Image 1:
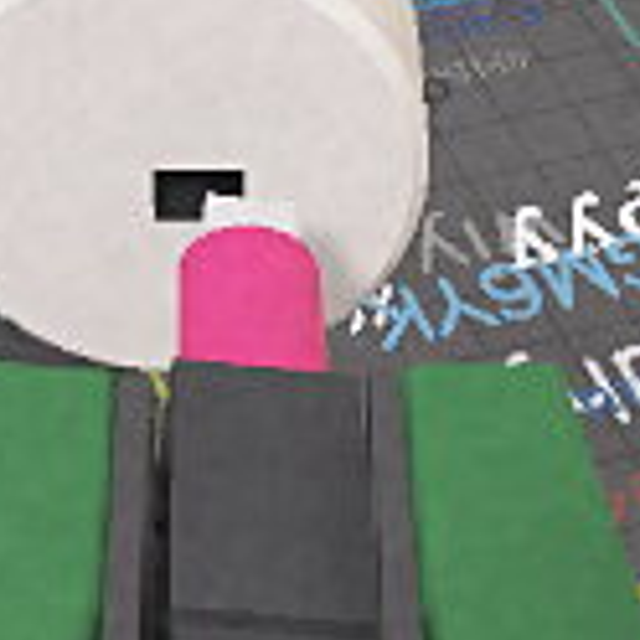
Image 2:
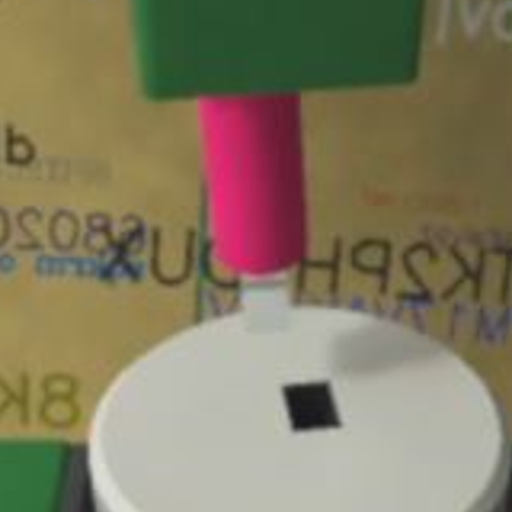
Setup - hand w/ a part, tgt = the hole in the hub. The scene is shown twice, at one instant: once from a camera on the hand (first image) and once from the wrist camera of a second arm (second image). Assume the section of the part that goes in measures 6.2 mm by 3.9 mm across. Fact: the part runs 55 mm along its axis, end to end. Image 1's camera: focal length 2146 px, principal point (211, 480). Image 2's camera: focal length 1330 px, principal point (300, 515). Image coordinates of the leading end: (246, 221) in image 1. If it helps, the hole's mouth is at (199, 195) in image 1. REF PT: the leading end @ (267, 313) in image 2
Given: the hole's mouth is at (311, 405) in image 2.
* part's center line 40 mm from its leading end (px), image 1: (262, 606)
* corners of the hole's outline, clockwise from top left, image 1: (153, 171), (244, 170), (245, 219), (155, 220)
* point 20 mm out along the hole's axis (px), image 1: (190, 366)
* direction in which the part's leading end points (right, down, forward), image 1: [-0.01, -0.63, 0.78]
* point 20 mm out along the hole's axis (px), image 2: (313, 212)
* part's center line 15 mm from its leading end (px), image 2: (254, 157)
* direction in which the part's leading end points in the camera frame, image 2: [0.06, 0.74, 0.67]
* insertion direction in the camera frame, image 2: [0.00, 0.72, 0.69]
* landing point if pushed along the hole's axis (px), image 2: (268, 385)
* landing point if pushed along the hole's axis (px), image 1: (248, 157)

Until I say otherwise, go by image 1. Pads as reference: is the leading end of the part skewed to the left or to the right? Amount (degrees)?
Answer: left, 1°

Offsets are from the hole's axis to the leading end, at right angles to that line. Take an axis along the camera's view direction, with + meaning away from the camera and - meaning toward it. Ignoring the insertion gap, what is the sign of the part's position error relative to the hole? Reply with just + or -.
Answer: -

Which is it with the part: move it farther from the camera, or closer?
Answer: Move it farther from the camera, 3.6 mm.

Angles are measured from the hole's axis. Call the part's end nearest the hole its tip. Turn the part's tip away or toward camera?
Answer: toward

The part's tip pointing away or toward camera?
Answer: away

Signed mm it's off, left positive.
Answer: -3.4 mm

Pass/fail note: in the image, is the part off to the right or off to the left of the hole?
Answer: Off to the right

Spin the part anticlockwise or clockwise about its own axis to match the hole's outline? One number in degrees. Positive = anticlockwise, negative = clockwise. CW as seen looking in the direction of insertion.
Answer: 9

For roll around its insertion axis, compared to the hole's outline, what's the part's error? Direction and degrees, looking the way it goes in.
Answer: Clockwise 9°

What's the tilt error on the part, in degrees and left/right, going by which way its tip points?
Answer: 2° left

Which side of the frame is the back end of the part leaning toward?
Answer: Right

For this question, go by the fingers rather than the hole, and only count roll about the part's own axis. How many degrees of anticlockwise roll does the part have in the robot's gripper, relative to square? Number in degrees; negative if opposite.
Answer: -9

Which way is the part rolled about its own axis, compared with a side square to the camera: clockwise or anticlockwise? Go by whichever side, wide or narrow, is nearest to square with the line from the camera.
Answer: clockwise

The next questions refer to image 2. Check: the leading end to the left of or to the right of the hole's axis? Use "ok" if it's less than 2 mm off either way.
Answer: left

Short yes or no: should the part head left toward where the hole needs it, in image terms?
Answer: No
